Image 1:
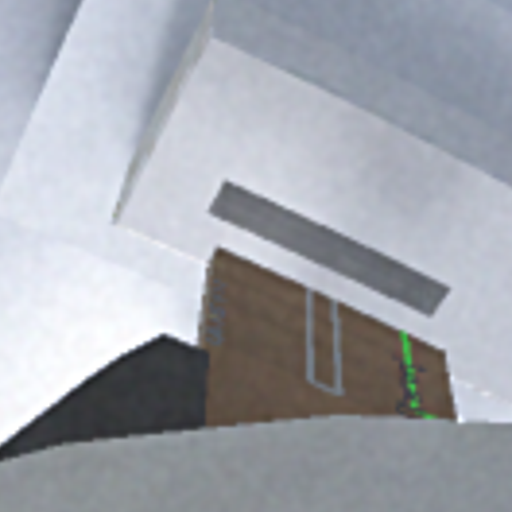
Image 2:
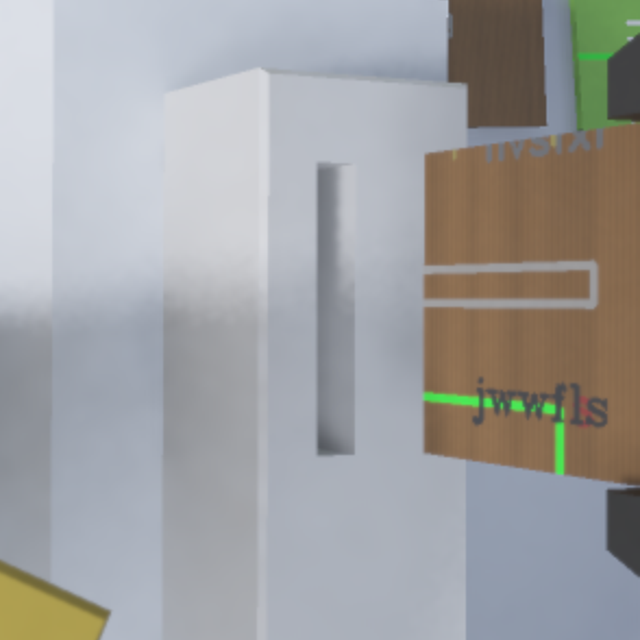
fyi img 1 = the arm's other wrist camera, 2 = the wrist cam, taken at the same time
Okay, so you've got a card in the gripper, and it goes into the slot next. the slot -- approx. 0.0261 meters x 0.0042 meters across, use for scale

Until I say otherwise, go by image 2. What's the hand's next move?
It's lined up and straight, so slide it straight in.
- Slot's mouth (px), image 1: x=331, y=250
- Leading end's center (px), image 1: x=329, y=306
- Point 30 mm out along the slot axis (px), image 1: x=341, y=422
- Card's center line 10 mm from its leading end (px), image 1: x=331, y=364
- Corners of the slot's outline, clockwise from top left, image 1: x=224, y=179, x=451, y=287, x=431, y=318, x=206, y=213
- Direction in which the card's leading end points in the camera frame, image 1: [0.03, -0.64, 0.77]
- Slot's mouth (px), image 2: x=336, y=309
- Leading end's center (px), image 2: x=432, y=303
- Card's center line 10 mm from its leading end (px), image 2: x=535, y=303
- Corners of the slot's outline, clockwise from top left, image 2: x=317, y=162, x=355, y=163, x=354, y=454, x=316, y=456
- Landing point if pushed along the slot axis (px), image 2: x=334, y=302
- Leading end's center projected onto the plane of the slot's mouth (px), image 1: x=326, y=249
